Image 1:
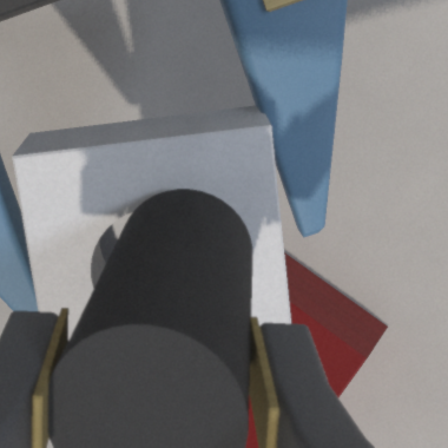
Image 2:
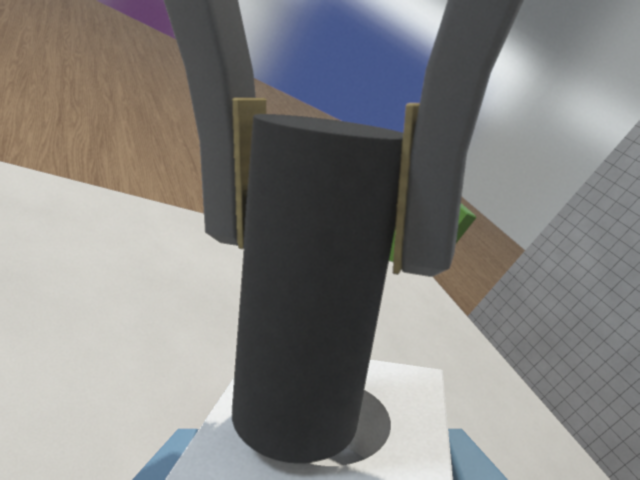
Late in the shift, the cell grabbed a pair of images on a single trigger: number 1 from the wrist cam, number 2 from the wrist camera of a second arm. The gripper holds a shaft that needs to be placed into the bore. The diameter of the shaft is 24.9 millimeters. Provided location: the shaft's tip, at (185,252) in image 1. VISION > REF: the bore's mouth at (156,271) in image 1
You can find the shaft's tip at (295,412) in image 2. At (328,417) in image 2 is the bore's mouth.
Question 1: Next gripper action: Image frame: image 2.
Tilt the shaft's back end 6 degrees to the left, pivoting on its leading end. Shift the shaft 6.8 mm to the right and 3.1 mm further from the camera. Then slide it straight in.
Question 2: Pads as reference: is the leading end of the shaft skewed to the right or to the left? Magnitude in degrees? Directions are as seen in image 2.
Left, 6 degrees
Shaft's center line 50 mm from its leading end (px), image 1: (150,395)
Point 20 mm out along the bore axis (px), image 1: (154,317)
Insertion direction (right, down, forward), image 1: [0.04, -0.22, 0.98]
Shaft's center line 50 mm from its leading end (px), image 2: (328,161)
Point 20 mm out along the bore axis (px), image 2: (332,331)
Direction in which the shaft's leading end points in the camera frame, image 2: [-0.13, 0.94, 0.33]
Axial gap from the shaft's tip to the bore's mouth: 3.5 mm
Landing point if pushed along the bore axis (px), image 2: (295,427)
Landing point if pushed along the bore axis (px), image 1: (185,246)
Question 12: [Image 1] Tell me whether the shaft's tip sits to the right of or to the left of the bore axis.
Right
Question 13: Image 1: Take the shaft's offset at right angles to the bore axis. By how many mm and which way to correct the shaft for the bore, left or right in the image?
5.4 mm left
